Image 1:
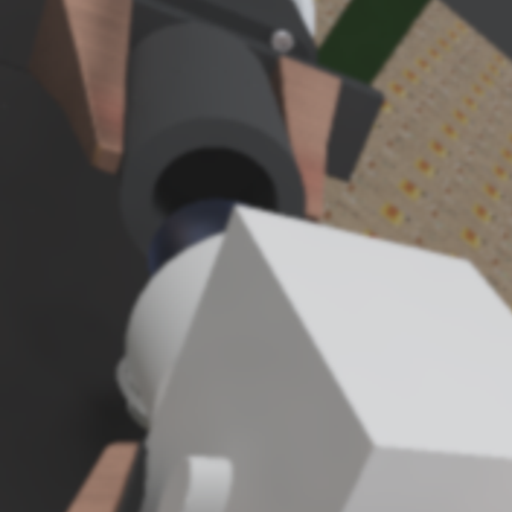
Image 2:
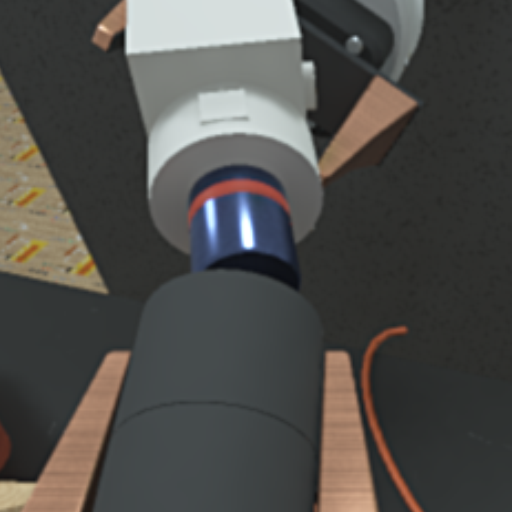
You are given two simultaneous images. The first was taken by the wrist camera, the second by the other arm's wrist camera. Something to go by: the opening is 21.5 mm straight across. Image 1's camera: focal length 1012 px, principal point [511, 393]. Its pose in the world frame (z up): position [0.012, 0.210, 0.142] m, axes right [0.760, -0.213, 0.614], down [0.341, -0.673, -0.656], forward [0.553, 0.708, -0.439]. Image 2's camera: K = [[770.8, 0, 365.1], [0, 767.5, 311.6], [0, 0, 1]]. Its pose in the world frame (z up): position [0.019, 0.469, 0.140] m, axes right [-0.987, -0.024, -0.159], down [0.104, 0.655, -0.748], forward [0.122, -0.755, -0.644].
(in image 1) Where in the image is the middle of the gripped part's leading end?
[211, 253]
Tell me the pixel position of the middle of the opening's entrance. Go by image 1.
[216, 204]
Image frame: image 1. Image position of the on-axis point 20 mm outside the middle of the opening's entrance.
[225, 257]
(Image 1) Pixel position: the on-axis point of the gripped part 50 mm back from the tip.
[306, 439]
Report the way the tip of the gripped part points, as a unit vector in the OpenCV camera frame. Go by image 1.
[-0.45, -0.59, 0.67]
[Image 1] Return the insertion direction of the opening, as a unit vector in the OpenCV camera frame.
[-0.30, -0.57, 0.76]
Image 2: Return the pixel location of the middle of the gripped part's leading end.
[247, 288]
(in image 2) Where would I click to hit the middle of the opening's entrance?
[233, 331]
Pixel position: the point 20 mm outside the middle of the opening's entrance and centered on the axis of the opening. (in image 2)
[245, 251]
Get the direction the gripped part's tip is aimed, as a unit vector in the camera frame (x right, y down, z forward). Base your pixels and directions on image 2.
[0.18, 0.75, -0.63]
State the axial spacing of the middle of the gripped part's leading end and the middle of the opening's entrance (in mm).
13.2 mm
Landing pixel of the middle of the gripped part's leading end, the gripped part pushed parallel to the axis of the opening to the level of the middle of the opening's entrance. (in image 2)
[240, 342]
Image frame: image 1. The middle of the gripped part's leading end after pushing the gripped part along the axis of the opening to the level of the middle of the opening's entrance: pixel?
[205, 218]
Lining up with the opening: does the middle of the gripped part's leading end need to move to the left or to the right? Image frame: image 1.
Right
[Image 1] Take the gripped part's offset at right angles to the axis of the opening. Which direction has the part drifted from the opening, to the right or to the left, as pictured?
It has drifted to the left.
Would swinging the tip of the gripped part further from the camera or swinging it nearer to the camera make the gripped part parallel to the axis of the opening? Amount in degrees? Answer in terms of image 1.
Further, 4°
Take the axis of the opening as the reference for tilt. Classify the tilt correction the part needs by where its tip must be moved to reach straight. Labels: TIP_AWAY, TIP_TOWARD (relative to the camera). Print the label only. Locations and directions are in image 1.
TIP_AWAY
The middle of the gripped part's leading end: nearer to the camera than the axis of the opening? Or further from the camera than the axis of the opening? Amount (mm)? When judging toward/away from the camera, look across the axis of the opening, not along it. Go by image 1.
Further, 2.5 mm
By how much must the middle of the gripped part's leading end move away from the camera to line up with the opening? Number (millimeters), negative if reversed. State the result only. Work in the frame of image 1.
-2.5
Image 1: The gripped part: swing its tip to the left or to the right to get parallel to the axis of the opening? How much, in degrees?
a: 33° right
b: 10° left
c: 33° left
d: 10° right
d
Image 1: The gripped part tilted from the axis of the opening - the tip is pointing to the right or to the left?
Left
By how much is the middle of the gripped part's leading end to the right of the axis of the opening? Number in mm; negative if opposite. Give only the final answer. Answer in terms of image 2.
1.5
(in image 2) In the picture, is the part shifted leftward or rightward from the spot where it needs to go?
It's shifted rightward.
